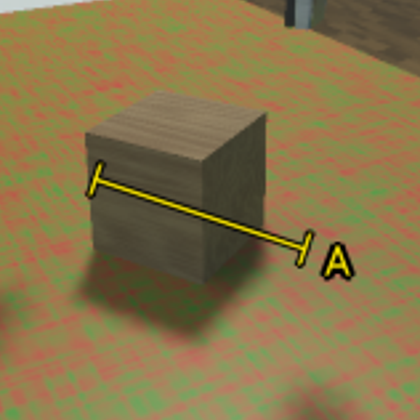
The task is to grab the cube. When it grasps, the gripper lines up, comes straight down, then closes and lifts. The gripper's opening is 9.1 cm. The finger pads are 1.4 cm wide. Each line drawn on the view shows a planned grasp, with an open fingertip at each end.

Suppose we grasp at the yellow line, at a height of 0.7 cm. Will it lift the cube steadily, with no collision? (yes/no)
yes
